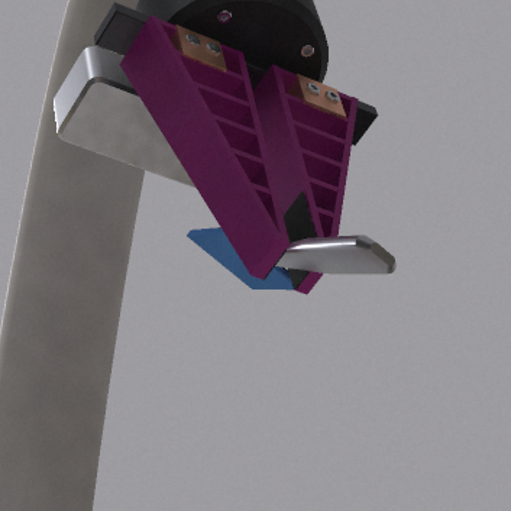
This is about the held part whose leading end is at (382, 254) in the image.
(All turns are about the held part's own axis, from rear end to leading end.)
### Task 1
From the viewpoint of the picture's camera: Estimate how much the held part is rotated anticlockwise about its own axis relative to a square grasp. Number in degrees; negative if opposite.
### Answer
-20
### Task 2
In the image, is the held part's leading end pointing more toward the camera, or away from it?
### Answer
Toward
